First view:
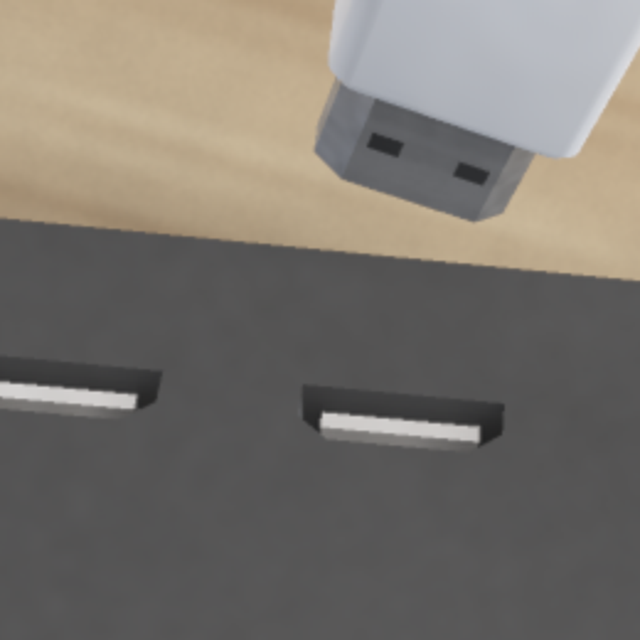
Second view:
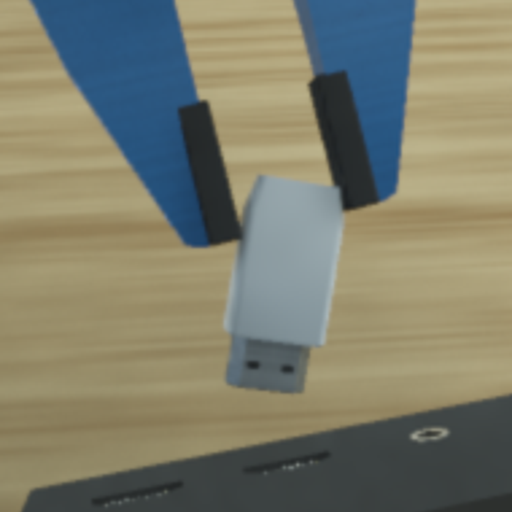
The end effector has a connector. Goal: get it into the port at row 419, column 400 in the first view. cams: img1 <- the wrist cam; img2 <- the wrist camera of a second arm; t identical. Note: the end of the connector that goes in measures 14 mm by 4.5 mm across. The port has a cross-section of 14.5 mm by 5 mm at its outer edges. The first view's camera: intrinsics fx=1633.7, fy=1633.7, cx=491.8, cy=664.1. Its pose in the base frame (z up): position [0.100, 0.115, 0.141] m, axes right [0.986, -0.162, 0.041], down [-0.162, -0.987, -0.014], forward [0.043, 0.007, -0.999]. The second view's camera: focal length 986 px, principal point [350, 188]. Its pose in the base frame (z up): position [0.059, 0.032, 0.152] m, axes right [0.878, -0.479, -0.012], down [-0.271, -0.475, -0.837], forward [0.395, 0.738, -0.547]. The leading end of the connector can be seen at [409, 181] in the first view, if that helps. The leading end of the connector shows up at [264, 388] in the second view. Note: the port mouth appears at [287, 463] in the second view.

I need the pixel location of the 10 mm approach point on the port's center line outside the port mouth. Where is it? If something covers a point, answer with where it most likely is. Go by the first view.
[406, 314]

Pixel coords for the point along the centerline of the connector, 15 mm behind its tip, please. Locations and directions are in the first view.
[489, 11]

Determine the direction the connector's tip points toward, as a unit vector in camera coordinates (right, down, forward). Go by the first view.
[-0.38, 0.47, 0.80]

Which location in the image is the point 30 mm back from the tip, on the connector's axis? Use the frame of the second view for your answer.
[292, 220]

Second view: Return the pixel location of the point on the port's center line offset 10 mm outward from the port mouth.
[278, 403]

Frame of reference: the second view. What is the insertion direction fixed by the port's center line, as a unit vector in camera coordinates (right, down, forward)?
[0.15, 0.99, 0.00]

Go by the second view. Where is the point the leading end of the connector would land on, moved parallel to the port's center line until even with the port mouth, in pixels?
[273, 446]

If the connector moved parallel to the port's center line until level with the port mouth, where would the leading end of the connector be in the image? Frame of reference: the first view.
[403, 292]

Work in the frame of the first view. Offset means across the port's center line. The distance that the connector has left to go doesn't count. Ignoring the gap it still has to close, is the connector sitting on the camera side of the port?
No

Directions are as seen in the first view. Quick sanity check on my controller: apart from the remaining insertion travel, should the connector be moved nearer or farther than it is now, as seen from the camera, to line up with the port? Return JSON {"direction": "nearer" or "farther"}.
{"direction": "nearer"}

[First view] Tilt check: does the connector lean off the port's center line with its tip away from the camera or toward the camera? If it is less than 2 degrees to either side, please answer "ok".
away

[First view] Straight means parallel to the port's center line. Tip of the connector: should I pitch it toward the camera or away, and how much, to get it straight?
Toward, 3.7°

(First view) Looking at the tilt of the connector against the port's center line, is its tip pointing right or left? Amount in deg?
left, 17.4 degrees

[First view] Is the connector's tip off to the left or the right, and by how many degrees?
The left, 17.4°

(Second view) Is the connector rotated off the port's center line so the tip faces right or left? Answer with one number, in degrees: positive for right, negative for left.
-17.8

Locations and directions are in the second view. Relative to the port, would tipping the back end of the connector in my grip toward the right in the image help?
No
